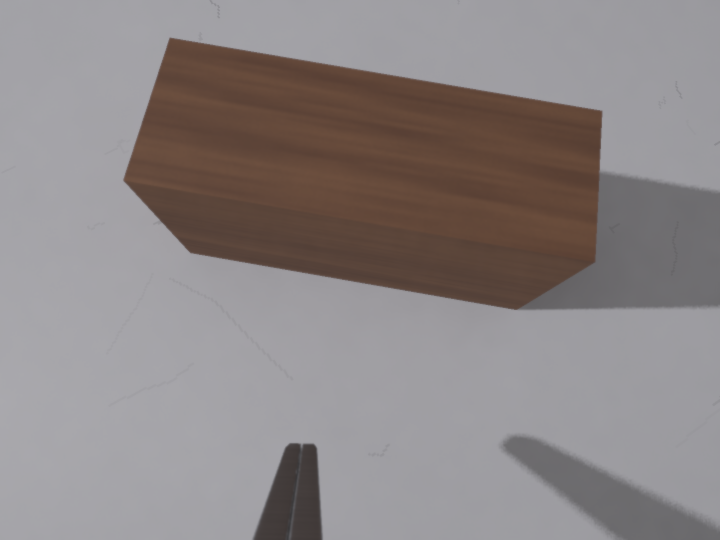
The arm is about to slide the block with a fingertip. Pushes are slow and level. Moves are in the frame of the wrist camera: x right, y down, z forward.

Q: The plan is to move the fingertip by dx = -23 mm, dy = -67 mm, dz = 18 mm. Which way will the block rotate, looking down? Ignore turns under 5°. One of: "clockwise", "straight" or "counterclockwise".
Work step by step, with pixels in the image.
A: The push goes from (301, 450) to (220, 159).
In the image, it goes mostly up.
The center of mass is at (366, 192). Projected to the push's height, it's at (369, 161).
The push's line passes left of the center of mass.
Pushing up, left of the center of mass, turns it clockwise.
Answer: clockwise
